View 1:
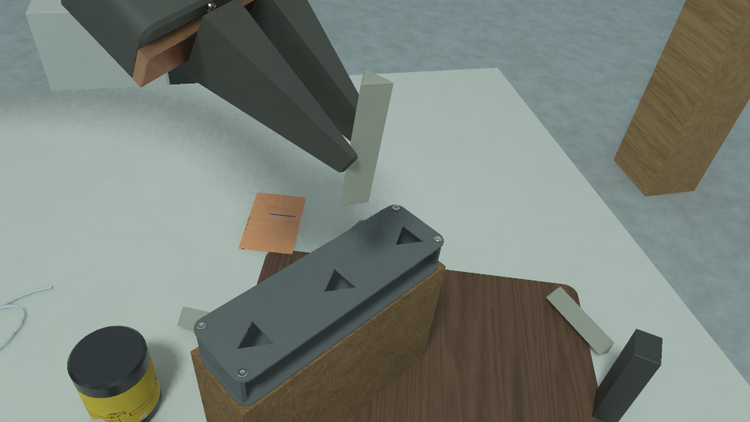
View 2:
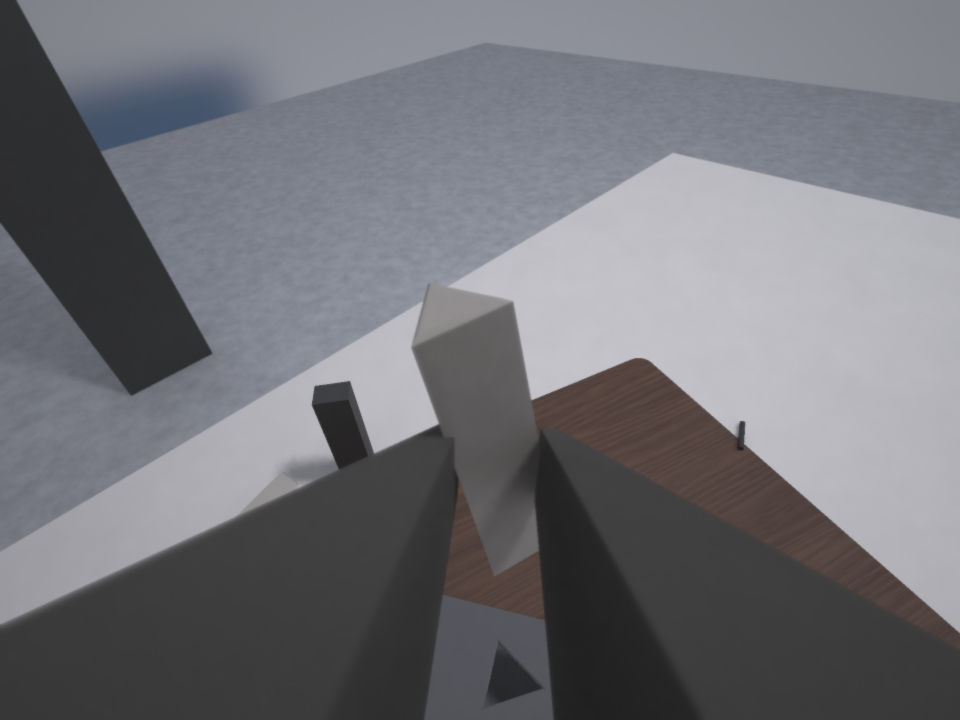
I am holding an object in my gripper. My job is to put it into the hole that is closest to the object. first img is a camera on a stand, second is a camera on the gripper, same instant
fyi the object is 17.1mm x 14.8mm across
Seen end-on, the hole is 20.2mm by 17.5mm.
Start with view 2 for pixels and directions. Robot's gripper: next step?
Tilt the object's upper end 7° right and 2° toward the camera, pivoting on its tip. Turn it 11° clockwise, as seen from its upper end. Move the object 4.7 mm left and 6.9 mm toward the camera. Then push it straight in.
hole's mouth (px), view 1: (338, 281)
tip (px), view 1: (350, 199)
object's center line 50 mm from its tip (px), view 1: (365, 117)
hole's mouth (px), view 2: (507, 678)
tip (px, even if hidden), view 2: (516, 543)
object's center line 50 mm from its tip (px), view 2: (475, 398)
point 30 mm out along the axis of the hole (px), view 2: (504, 645)
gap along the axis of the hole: 76.5 mm
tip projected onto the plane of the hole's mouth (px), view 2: (520, 654)
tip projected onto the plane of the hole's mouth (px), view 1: (343, 291)
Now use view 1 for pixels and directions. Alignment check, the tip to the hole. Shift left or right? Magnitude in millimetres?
left, 3.7 mm
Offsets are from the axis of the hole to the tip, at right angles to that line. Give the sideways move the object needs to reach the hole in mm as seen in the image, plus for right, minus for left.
-3.7 mm
